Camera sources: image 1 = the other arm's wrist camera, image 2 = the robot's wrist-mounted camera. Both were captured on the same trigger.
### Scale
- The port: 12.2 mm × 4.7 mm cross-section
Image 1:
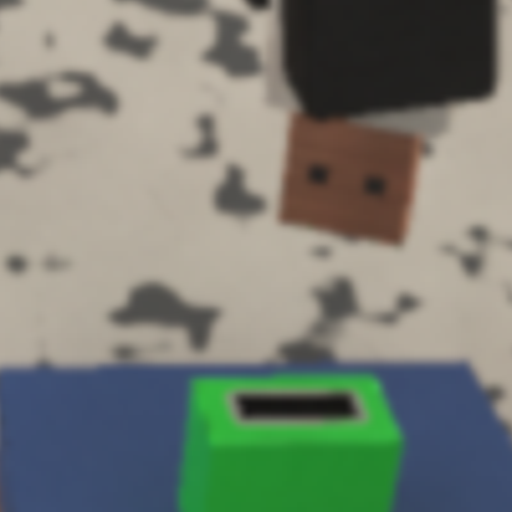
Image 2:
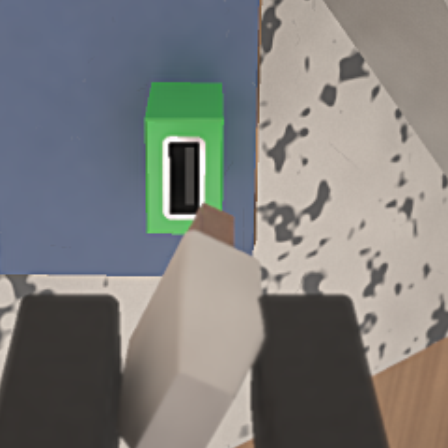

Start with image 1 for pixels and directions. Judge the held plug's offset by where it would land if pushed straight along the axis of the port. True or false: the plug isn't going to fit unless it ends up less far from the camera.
False

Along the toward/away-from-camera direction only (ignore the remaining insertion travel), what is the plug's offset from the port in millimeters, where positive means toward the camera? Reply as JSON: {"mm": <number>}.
{"mm": 2.0}

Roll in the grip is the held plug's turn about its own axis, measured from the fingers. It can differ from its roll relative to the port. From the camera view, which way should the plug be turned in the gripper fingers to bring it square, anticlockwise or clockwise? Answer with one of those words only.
anticlockwise

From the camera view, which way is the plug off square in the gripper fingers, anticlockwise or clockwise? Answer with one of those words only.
clockwise

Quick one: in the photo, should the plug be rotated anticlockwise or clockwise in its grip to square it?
It should be rotated anticlockwise in its grip.

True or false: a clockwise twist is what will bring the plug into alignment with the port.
False

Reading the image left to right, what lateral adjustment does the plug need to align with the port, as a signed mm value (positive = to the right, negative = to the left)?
-2.0 mm

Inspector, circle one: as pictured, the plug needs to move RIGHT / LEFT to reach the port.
Left
